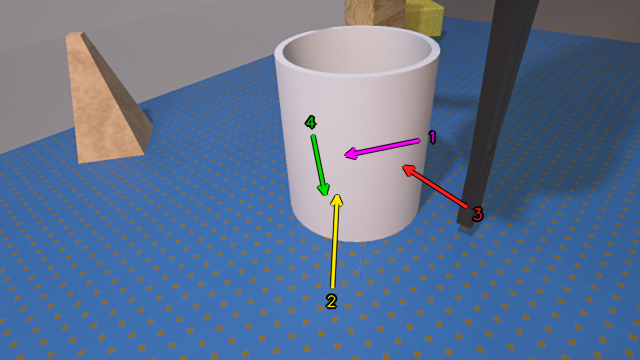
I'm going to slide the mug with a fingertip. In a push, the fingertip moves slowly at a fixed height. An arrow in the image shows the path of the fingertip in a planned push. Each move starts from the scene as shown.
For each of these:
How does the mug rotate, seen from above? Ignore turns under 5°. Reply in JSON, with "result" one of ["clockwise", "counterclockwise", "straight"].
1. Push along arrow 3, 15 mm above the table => {"result": "counterclockwise"}
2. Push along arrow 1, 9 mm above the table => {"result": "counterclockwise"}
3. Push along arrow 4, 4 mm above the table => {"result": "counterclockwise"}
